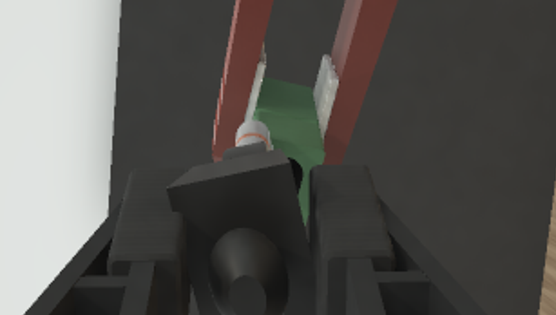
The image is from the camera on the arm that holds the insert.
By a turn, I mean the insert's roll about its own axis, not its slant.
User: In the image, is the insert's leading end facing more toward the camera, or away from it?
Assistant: away

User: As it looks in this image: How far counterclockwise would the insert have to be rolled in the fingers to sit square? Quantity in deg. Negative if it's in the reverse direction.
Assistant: -12

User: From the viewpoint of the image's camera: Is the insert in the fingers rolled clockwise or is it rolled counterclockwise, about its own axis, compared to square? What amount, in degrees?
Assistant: 12° counterclockwise

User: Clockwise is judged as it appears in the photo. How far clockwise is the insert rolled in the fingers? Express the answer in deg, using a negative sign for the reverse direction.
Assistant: -12
